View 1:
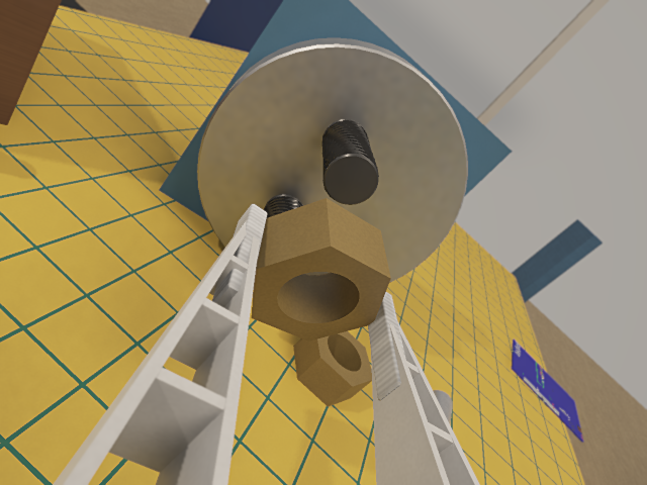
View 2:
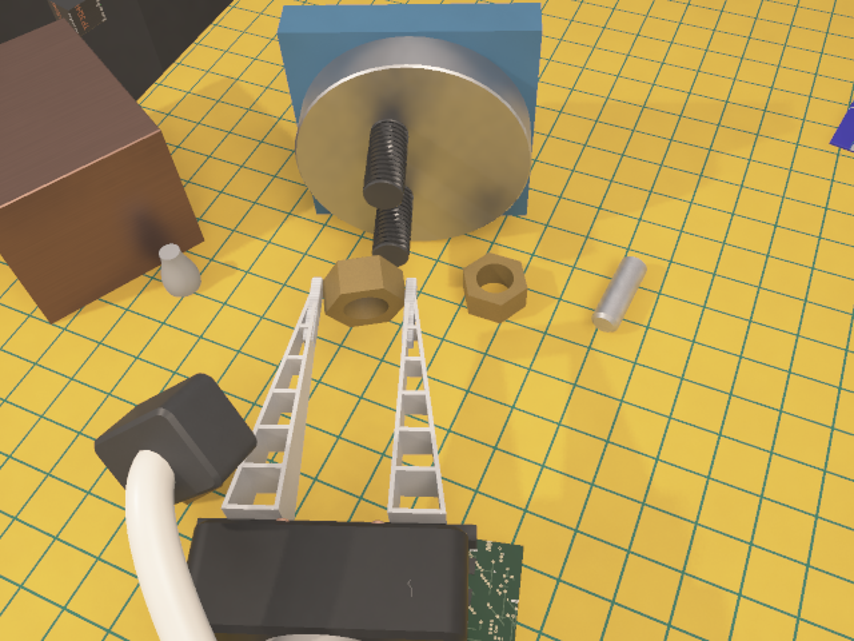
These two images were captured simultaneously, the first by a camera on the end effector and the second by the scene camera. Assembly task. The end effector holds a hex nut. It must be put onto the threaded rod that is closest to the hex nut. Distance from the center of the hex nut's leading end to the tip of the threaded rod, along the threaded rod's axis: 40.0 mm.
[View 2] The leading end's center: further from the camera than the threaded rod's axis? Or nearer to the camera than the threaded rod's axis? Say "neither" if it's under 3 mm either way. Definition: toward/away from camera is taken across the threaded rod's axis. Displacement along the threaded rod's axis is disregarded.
Further
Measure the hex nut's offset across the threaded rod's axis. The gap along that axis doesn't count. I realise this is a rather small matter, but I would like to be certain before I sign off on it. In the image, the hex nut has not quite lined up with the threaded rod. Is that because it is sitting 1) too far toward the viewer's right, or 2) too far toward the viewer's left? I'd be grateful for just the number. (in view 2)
2
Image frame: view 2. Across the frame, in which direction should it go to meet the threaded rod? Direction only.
right
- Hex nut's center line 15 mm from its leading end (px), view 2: (365, 304)
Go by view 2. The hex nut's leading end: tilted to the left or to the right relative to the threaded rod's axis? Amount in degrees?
Left, 11°
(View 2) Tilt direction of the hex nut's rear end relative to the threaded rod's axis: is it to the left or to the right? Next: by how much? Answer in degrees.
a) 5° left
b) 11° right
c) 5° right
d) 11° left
b
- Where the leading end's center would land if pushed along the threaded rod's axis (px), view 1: (316, 189)
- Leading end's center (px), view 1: (315, 250)
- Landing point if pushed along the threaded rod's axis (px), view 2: (369, 210)
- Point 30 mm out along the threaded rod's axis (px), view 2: (378, 244)
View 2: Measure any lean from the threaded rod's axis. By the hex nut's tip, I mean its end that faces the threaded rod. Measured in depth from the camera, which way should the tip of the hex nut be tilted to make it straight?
Away from the camera
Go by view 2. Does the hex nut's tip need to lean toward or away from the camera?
It needs to lean away from the camera.
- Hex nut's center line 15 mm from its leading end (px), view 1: (318, 292)
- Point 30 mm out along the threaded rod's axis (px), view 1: (357, 221)
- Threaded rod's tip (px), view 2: (383, 196)
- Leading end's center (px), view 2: (362, 275)
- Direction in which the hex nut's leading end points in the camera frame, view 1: [-0.04, -0.69, 0.72]
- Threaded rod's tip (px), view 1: (351, 180)
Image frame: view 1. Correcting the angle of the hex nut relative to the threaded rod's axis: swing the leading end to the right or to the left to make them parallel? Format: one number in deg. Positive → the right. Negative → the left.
1
